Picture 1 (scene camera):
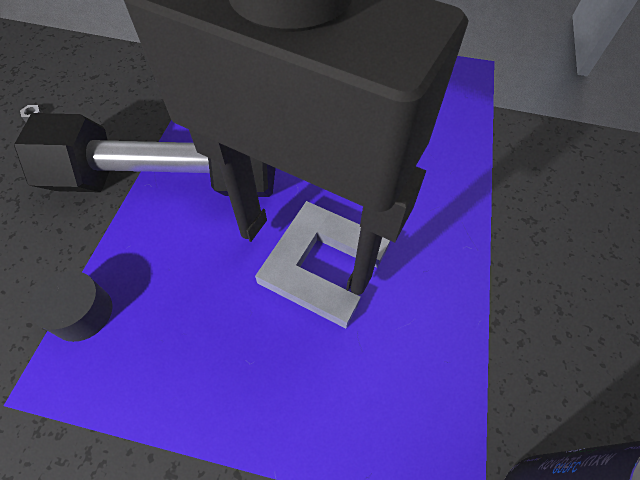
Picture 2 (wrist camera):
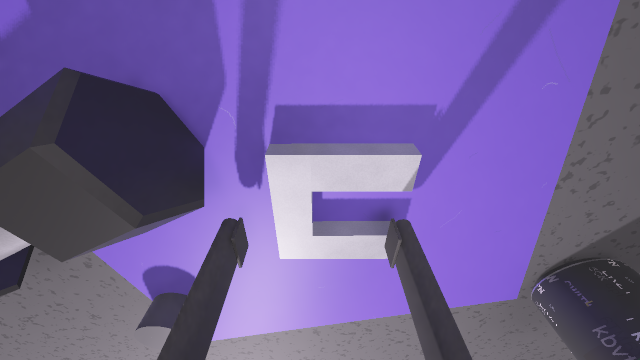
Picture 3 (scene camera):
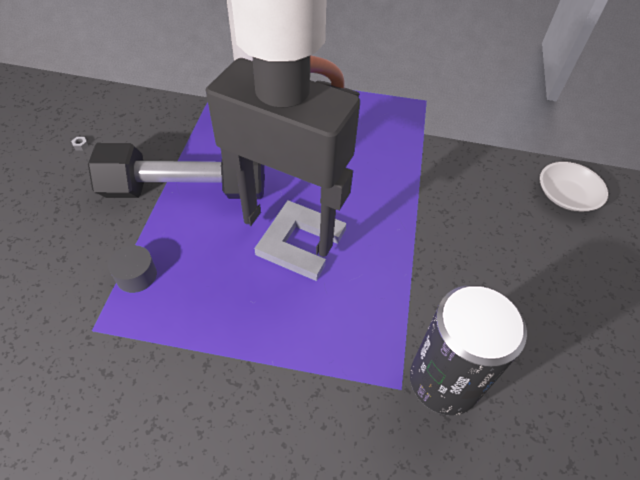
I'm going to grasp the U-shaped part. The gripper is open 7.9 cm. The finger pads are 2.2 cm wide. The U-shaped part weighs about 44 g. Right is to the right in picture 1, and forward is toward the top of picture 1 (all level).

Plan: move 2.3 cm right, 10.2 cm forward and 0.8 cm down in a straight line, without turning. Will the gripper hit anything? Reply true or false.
true
